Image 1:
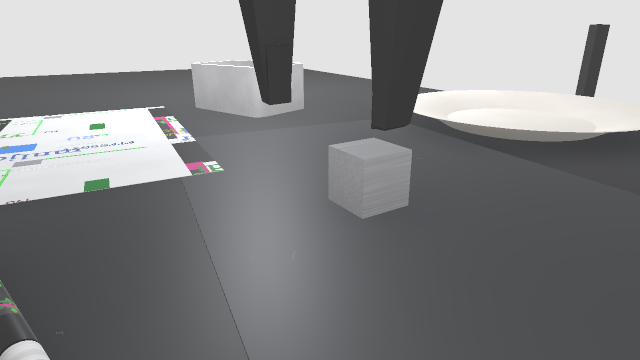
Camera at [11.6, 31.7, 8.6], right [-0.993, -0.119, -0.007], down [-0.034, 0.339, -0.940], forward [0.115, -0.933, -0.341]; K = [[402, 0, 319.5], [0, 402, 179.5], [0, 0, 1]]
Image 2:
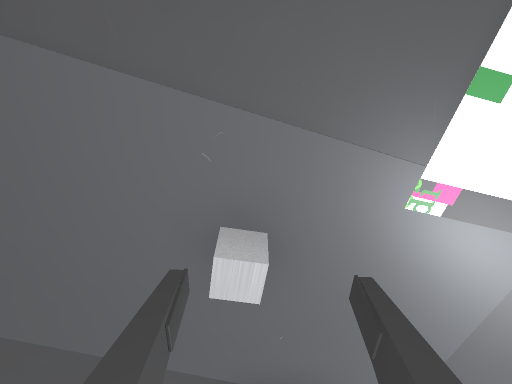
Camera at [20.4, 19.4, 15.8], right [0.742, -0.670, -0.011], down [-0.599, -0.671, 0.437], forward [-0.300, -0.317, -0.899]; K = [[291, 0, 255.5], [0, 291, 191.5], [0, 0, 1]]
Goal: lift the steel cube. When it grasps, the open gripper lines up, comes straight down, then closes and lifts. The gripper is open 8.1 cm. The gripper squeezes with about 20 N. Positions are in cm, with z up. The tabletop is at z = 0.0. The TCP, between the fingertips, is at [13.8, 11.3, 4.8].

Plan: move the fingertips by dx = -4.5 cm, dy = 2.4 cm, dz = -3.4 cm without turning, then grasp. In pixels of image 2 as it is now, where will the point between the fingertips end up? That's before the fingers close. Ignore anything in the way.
[188, 258]

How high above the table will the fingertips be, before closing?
1.4 cm

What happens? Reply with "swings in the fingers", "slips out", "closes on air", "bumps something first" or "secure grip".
bumps something first

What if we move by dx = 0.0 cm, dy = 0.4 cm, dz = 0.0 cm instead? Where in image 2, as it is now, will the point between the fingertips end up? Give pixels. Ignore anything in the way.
[265, 279]

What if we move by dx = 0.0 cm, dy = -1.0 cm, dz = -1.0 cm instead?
[281, 281]

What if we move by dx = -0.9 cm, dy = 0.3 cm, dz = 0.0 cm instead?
[252, 289]

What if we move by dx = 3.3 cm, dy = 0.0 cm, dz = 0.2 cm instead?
[325, 249]

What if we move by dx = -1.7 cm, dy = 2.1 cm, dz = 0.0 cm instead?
[215, 276]

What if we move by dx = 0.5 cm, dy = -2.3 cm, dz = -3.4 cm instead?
[298, 261]
